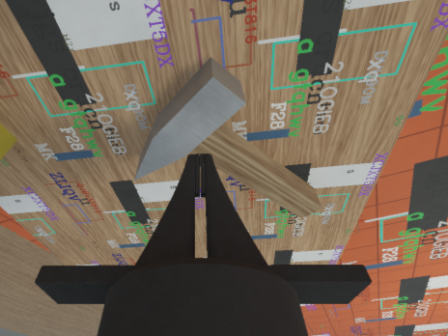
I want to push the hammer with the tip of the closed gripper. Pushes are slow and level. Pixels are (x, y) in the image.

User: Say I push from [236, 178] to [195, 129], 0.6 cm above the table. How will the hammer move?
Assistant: It slides, and turns counterclockwise by about 20° (seen from above).
